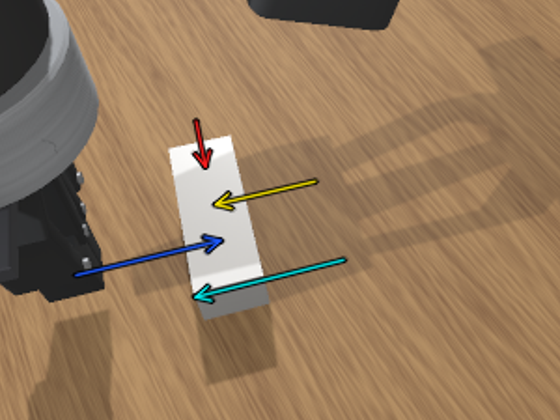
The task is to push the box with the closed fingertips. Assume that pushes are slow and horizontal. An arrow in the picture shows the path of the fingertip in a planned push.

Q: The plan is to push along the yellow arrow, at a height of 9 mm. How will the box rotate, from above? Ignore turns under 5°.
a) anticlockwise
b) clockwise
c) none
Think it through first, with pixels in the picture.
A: The push goes from (315, 181) to (215, 204).
In the picture, it goes mostly left.
The center of mass is at (217, 223). Projected to the push's height, it's at (218, 227).
The push's line passes above the center of mass.
Pushing left, above the center of mass, turns it counterclockwise.
Answer: a
